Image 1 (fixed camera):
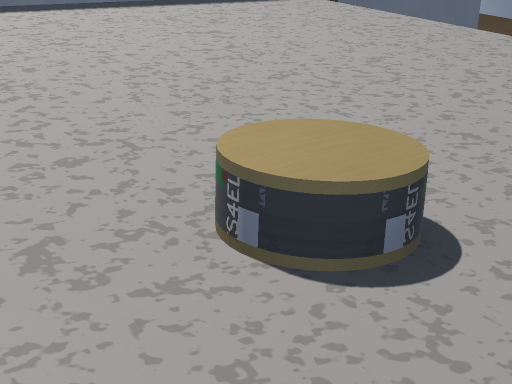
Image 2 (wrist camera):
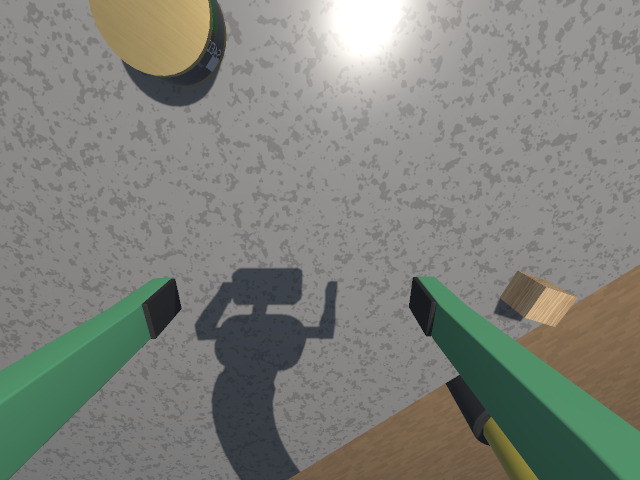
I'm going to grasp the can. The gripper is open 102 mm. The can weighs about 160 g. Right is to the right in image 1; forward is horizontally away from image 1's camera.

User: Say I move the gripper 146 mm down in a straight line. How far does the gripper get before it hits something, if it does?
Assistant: All the way
